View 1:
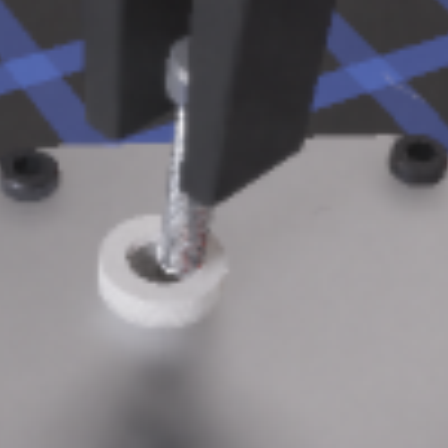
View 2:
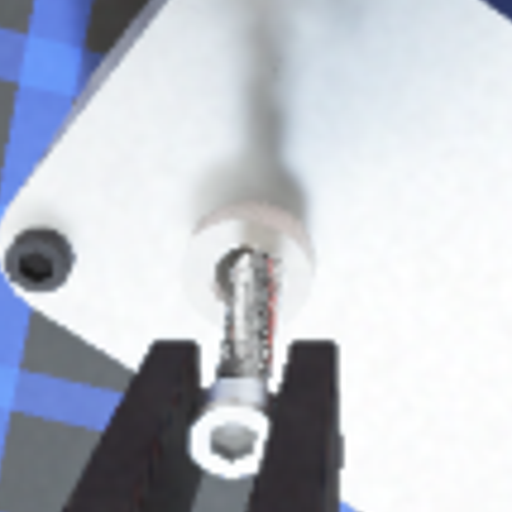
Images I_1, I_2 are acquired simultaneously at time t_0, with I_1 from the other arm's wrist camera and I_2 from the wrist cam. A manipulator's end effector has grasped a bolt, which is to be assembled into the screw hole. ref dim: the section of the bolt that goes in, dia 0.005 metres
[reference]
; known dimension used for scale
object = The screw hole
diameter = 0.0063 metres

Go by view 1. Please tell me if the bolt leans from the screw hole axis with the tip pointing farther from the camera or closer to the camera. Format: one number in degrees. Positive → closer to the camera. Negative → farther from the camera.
-3
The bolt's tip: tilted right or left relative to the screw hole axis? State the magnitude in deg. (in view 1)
4° left
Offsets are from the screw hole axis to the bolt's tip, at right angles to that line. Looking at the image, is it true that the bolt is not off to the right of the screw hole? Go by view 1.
No
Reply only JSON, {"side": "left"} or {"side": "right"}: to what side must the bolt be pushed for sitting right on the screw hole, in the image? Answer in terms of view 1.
{"side": "left"}
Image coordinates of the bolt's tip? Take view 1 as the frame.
(180, 258)
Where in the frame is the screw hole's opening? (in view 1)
(162, 257)
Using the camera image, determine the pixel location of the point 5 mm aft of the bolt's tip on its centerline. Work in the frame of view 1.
(186, 222)
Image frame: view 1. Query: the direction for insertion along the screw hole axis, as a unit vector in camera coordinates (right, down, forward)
[-0.05, 0.58, 0.82]
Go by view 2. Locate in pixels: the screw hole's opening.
(245, 278)
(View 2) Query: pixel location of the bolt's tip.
(259, 271)
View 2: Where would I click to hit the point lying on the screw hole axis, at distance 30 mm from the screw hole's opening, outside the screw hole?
(175, 491)
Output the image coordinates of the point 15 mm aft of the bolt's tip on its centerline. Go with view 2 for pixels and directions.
(244, 366)
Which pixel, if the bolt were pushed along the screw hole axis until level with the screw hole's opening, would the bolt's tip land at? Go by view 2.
(260, 269)
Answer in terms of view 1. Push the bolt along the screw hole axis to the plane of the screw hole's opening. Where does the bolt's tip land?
(180, 260)
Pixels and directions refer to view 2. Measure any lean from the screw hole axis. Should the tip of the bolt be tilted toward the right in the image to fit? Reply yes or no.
yes
